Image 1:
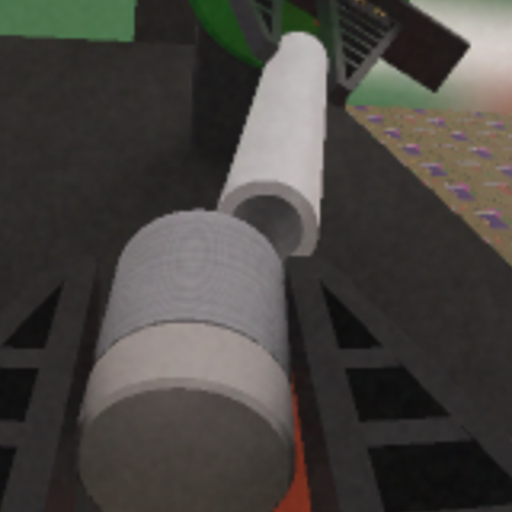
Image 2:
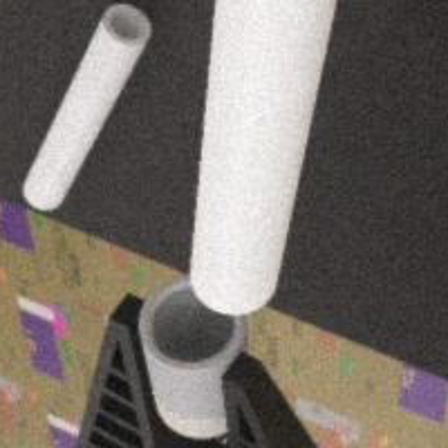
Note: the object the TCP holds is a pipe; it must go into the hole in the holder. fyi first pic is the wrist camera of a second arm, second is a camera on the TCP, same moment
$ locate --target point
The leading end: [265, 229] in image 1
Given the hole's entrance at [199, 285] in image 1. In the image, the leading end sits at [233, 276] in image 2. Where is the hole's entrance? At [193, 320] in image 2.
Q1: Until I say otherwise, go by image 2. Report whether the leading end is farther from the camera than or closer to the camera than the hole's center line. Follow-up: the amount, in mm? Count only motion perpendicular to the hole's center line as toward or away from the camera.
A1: 3.6 mm closer
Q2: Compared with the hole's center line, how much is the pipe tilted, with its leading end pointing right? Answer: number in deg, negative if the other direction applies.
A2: -6.8
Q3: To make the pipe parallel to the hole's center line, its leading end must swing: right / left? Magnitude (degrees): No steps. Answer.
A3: 6.8° right
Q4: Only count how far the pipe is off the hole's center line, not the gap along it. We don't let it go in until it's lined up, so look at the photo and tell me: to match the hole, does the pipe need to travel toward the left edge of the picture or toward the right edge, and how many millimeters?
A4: Toward the left edge, 9.0 mm
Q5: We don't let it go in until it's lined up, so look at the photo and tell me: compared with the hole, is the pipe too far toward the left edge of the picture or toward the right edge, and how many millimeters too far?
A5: Toward the right edge, 9.0 mm
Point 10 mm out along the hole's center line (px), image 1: [203, 249]
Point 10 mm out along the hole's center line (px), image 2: [189, 297]
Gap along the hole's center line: 22.2 mm
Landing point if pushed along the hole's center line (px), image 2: [238, 330]
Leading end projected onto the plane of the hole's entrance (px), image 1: [269, 305]
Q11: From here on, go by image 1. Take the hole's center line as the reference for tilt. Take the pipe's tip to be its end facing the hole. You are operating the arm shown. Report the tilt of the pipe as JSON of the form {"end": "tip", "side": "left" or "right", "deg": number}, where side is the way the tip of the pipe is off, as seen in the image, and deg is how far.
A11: {"end": "tip", "side": "left", "deg": 5.8}
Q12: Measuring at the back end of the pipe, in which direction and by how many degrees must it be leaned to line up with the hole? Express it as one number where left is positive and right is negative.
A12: +5.8°
